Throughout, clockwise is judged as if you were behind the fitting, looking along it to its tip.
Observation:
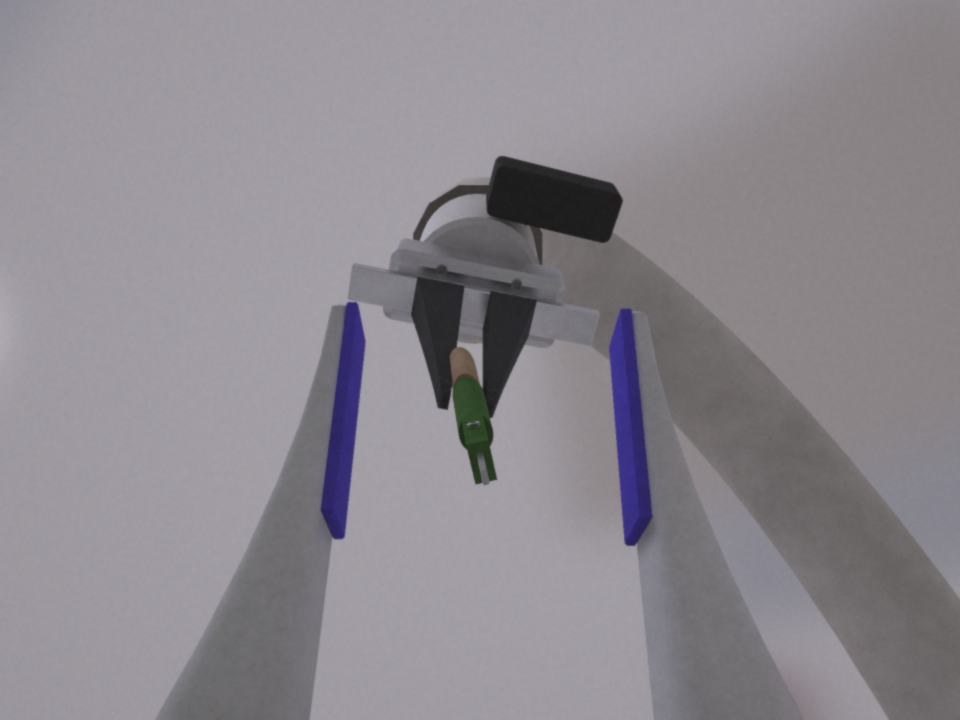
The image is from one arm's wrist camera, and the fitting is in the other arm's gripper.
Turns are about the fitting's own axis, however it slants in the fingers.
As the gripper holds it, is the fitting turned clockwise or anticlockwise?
Clockwise

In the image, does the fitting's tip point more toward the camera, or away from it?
Toward
